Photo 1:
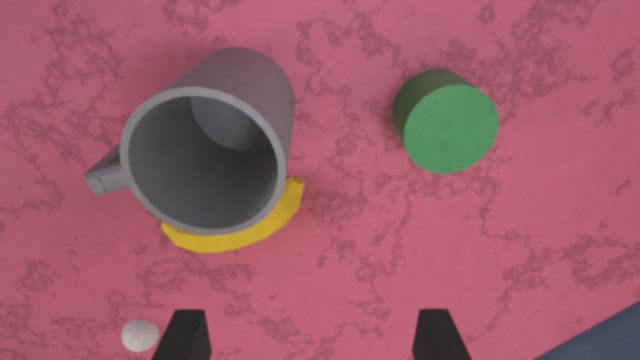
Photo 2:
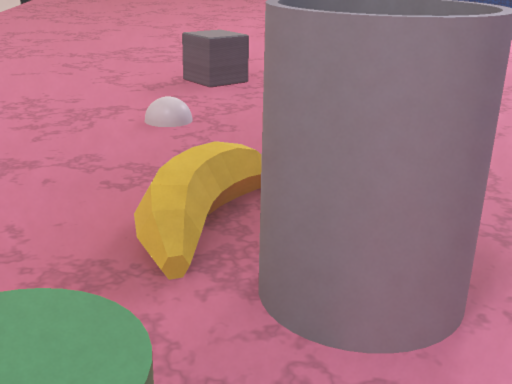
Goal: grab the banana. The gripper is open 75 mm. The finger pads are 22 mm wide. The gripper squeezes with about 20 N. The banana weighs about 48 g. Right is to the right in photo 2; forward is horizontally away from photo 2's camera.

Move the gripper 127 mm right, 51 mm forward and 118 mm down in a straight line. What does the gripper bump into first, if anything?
The mug
